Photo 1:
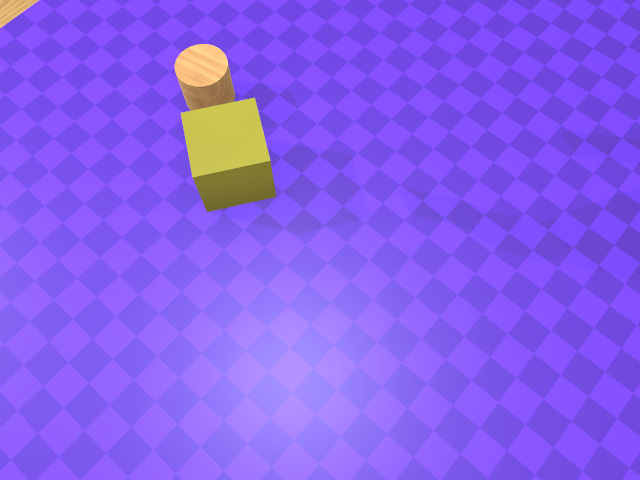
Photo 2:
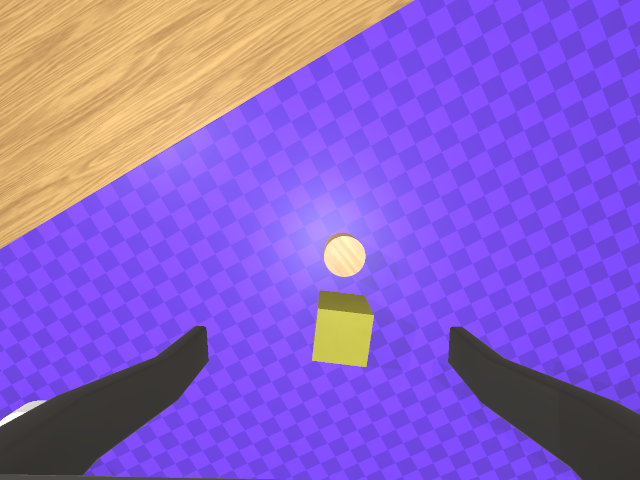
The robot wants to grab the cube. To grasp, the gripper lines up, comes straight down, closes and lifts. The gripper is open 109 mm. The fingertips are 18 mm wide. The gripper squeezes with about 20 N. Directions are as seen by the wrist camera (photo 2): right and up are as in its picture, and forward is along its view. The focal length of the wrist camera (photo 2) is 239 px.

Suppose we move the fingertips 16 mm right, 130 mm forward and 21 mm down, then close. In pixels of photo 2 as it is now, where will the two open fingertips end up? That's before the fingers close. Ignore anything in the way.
[284, 309] and [394, 309]

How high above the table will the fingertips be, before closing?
31 mm

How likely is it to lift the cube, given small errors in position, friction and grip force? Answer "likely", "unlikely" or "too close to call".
likely

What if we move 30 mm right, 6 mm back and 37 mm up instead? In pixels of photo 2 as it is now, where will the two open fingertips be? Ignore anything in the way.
[270, 264] and [527, 262]

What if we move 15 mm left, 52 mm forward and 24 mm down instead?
[222, 346] and [384, 347]

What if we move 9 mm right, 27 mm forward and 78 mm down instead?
[245, 460] and [437, 463]

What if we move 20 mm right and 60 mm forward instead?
[276, 307] and [431, 307]

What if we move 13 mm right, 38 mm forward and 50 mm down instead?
[257, 397] and [436, 399]

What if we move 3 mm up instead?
[207, 338] and [448, 339]

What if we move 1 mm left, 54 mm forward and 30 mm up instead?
[242, 266] and [403, 265]

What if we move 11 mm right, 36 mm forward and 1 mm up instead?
[254, 316] and [435, 316]
